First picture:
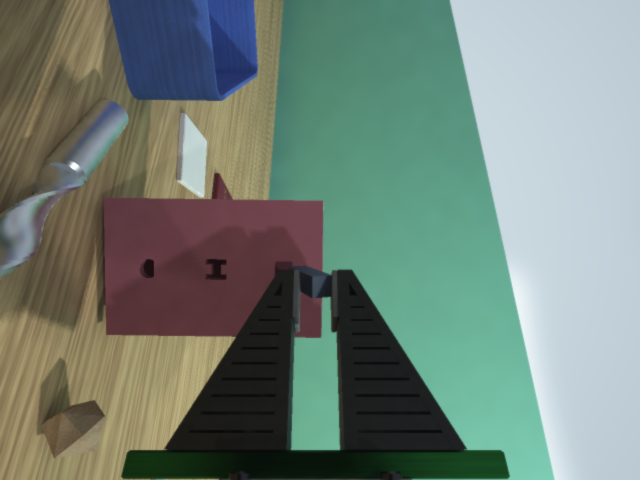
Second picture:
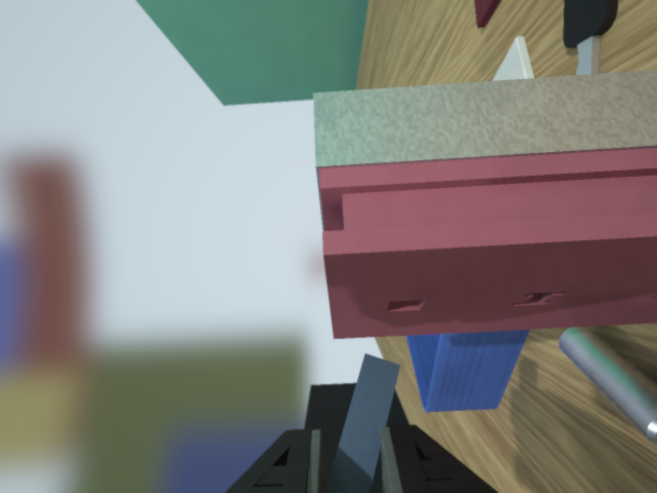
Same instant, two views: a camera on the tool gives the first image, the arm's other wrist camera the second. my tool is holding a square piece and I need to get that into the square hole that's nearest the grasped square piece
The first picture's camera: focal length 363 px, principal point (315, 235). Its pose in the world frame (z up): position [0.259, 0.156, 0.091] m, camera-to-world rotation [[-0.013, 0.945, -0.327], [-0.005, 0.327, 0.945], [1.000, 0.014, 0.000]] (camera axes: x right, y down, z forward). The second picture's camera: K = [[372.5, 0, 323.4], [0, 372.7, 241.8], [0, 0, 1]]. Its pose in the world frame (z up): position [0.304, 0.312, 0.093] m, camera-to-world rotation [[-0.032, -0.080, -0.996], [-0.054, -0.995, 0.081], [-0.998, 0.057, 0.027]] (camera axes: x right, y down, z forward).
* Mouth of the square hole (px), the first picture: (283, 270)
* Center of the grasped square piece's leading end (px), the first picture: (297, 275)
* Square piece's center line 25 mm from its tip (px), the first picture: (321, 286)
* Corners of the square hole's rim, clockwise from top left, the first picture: (274, 261), (292, 261), (292, 279), (274, 279)
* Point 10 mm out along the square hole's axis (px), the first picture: (281, 274)
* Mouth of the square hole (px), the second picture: (405, 306)
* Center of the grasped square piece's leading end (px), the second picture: (381, 361)
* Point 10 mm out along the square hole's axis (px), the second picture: (412, 354)
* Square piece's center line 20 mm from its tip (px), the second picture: (352, 471)
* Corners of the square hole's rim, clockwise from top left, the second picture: (389, 301), (426, 299), (419, 310), (386, 311)
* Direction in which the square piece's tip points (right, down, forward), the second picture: [0.32, -0.86, 0.40]
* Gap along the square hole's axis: 11.2 mm
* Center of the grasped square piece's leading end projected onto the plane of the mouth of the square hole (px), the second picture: (375, 307)
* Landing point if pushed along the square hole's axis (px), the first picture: (298, 270)
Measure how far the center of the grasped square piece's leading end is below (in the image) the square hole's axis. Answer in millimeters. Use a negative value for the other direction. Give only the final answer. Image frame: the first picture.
0.1
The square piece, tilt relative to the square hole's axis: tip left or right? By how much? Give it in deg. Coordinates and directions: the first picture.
Left, 21.1 deg
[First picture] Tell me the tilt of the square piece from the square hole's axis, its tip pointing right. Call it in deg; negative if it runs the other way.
-21.1
